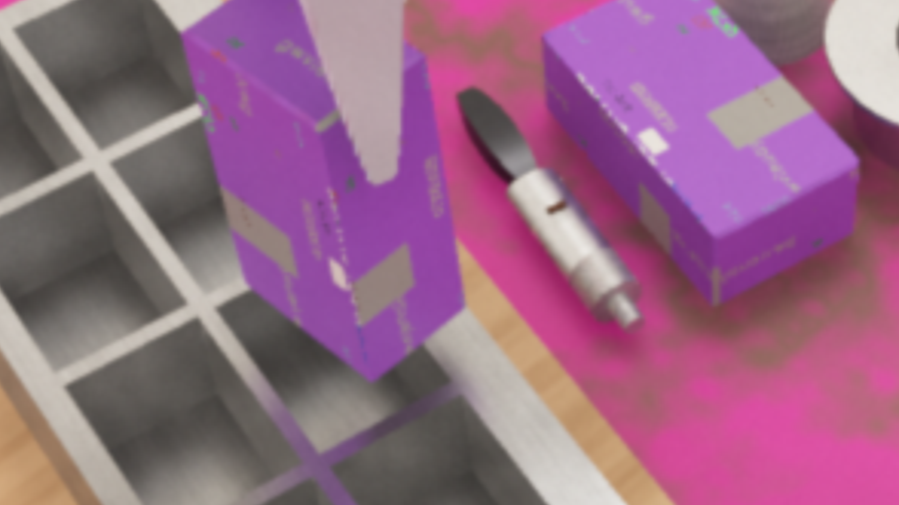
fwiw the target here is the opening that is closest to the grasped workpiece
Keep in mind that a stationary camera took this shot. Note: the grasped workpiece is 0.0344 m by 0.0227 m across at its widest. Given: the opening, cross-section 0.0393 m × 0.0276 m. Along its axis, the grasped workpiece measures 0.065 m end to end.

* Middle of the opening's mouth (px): [331, 344]
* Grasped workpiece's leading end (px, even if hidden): [355, 298]
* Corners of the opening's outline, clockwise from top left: [213, 307], [342, 240], [452, 381], [319, 454]
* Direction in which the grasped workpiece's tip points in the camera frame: [0.06, 0.65, 0.76]
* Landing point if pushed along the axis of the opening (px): [360, 330]
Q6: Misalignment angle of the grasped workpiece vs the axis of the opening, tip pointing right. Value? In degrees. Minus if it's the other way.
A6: 1
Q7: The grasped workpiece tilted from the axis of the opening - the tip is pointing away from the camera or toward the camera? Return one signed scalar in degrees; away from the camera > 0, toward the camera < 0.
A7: -4
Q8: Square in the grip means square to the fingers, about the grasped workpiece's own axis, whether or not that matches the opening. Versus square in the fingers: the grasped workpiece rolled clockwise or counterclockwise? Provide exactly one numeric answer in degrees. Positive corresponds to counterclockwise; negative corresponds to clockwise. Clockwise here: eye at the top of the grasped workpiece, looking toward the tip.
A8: 19
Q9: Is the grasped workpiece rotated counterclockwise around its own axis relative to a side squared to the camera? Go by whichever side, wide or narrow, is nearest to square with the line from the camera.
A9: Yes
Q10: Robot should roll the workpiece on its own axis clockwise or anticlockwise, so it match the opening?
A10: clockwise
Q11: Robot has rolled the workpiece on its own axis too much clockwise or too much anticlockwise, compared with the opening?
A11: anticlockwise
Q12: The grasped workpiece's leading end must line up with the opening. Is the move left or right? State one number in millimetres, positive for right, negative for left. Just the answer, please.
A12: -5.6
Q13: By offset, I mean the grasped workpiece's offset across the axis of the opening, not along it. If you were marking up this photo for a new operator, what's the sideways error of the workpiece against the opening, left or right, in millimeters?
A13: Right, 5.6 mm
